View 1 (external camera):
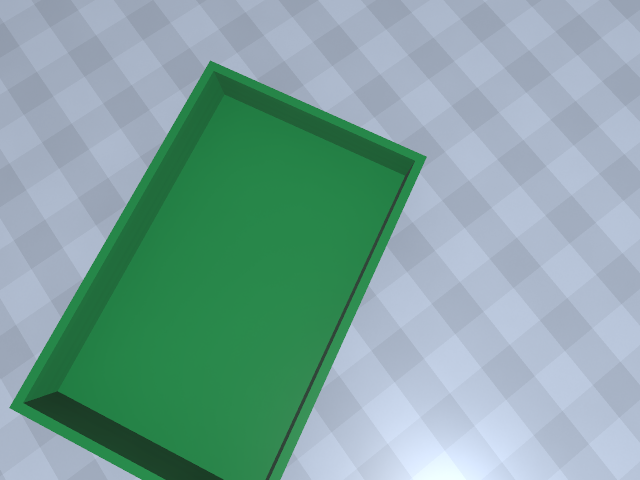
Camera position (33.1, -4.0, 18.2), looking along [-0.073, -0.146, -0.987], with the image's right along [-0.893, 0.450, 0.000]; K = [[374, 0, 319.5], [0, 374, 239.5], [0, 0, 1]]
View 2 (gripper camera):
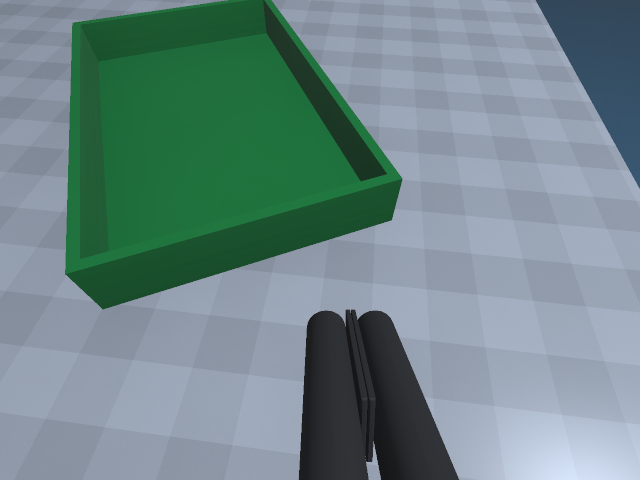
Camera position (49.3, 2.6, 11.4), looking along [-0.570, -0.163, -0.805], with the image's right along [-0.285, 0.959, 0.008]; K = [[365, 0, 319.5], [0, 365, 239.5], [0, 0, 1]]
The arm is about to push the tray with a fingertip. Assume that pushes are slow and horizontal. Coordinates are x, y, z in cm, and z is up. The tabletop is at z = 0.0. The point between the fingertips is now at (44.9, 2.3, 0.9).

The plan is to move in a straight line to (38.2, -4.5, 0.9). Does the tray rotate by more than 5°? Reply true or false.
false

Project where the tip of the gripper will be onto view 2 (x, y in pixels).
(234, 149)

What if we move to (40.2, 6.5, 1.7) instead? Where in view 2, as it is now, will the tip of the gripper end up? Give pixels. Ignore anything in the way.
(504, 229)

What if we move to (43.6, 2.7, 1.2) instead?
(372, 294)

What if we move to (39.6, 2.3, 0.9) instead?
(382, 207)

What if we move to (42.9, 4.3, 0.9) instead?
(425, 293)
